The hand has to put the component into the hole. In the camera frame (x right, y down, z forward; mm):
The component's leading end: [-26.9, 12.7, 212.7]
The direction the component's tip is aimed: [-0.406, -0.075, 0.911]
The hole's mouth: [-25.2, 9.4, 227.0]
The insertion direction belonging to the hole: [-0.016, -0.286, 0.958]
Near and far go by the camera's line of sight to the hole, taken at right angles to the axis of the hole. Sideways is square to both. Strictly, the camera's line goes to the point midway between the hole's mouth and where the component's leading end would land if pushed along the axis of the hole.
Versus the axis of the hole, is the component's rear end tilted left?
no
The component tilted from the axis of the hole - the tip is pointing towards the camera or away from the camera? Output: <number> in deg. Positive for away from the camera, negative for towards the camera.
18.2
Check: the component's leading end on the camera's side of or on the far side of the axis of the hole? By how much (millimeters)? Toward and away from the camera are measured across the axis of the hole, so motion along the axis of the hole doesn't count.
0.3 mm to the camera's side
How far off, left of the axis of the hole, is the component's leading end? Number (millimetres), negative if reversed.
2.1
